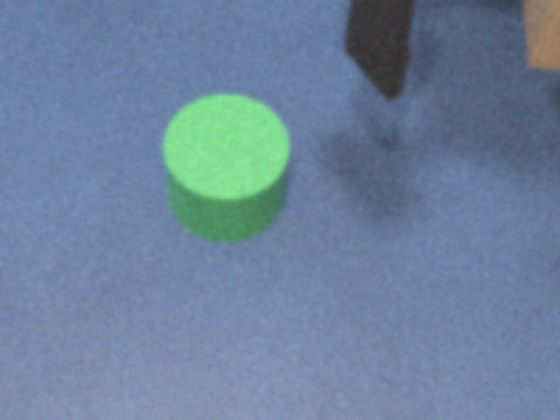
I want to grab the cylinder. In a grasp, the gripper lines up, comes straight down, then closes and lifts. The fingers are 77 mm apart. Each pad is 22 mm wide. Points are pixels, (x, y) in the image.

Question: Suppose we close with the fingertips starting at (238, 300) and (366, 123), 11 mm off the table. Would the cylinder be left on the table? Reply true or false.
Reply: true
